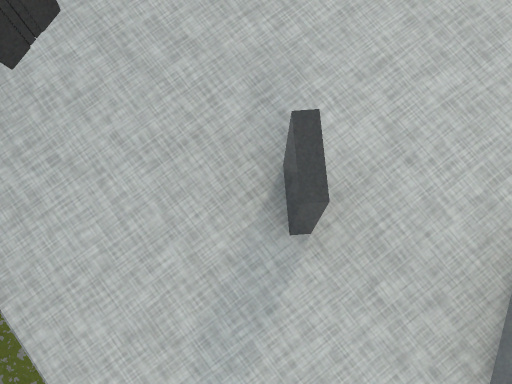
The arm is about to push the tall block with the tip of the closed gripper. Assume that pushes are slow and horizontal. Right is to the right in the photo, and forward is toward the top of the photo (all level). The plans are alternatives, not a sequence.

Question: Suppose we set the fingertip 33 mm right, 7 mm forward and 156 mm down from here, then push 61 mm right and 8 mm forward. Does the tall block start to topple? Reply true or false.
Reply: true

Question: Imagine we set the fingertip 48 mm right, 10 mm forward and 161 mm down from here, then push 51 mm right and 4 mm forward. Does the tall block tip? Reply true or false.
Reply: true
